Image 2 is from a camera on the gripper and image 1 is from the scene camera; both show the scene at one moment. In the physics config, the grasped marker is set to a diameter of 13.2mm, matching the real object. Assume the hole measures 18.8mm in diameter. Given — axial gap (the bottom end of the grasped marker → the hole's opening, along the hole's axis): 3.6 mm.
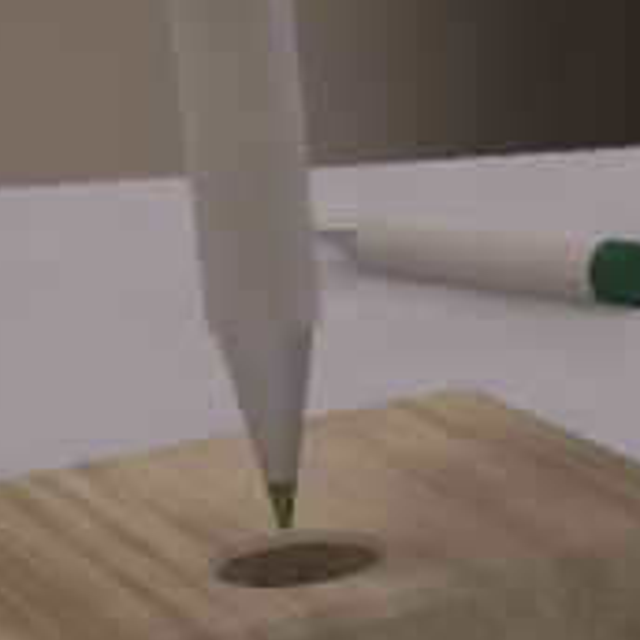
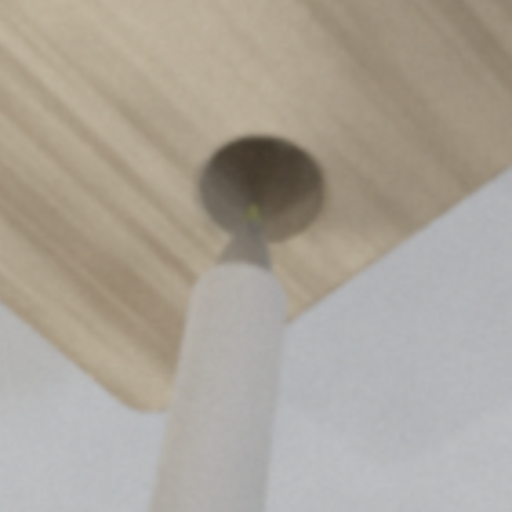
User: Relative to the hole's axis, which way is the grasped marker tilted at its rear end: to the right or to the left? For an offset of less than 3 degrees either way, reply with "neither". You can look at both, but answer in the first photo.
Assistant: neither
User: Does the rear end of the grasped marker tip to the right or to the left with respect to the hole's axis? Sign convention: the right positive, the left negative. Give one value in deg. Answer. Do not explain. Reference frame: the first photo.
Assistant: 0
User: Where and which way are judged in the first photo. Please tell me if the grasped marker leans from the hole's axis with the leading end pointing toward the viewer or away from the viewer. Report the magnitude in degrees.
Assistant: 0 degrees
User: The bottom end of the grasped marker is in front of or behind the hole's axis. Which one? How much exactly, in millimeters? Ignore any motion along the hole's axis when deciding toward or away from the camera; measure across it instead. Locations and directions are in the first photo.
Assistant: Behind, 0.2 mm
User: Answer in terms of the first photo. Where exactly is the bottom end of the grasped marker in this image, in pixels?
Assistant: (285, 528)
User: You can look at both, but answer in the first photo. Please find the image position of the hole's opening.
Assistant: (296, 557)
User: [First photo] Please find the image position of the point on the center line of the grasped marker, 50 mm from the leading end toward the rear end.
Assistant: (241, 96)
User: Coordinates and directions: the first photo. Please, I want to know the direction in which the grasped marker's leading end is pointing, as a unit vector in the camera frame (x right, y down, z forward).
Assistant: [0.07, 0.96, 0.28]
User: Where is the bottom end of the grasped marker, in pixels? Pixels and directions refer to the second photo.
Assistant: (253, 209)
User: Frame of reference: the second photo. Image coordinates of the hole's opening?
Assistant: (261, 195)
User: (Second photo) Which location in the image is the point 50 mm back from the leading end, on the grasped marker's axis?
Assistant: (220, 424)
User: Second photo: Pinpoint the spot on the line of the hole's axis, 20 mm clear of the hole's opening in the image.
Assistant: (250, 270)
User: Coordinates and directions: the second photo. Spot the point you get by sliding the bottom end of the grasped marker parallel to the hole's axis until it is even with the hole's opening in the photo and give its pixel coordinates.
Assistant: (255, 196)
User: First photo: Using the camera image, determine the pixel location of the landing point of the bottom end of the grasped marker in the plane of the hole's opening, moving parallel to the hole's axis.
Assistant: (289, 558)
